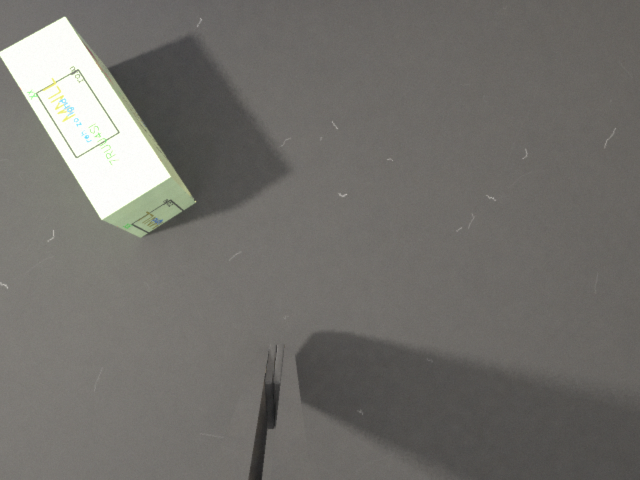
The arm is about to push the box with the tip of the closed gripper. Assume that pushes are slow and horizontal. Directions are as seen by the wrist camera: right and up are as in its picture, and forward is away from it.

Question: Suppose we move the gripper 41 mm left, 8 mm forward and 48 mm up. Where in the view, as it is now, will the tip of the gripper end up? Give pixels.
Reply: (155, 209)

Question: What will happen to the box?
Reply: It slides along with almost no turn.

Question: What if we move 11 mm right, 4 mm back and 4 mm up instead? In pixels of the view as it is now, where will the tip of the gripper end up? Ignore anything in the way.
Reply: (315, 356)
